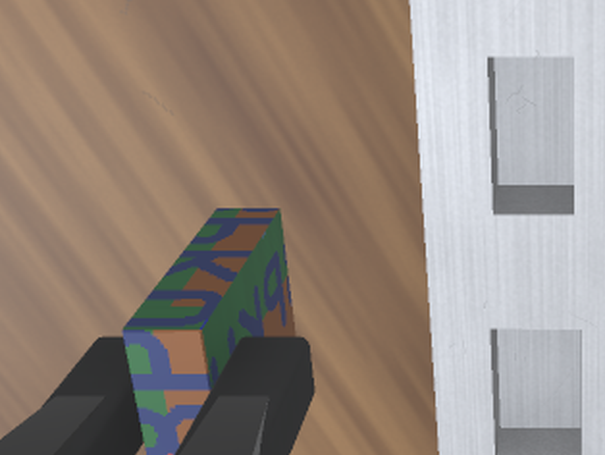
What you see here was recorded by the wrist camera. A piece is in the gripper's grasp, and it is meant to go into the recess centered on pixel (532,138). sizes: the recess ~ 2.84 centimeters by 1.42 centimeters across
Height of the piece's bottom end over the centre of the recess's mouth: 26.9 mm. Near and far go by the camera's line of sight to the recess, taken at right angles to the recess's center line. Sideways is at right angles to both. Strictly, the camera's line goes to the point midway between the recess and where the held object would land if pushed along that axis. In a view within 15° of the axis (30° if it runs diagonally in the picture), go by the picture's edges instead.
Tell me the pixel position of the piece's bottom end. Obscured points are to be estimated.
(258, 278)
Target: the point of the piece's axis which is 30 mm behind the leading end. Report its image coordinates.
(188, 396)
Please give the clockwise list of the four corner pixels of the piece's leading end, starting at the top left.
(217, 207), (280, 207), (297, 346), (238, 346)
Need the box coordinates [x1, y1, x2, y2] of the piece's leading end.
[217, 207, 297, 346]
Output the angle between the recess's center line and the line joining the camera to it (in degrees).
20.6°
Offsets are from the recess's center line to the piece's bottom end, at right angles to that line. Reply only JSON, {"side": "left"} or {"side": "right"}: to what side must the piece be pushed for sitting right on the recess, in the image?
{"side": "right"}
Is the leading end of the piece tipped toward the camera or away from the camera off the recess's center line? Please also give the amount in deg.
Away, 0.2°
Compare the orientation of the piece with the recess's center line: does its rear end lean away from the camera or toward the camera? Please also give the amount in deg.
Toward, 0.2°
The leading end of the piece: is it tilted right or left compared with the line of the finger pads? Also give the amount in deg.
0.0°
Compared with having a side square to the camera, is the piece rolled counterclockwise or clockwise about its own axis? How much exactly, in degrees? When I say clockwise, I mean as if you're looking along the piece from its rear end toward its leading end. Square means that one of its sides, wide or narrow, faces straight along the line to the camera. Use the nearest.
Counterclockwise, 33.1°
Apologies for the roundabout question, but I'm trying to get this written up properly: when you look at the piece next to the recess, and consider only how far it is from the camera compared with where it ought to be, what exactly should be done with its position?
Move it closer to the camera
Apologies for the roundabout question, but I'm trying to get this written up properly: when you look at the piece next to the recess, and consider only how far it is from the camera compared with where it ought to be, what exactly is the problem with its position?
It's too far from the camera
